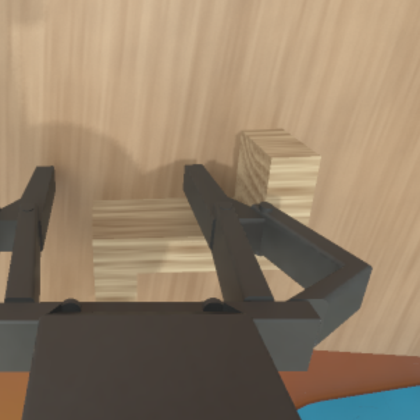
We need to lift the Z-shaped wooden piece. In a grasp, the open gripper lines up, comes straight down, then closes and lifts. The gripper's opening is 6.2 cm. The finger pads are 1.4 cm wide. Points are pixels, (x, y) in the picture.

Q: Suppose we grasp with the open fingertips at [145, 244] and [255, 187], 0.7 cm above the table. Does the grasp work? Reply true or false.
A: false
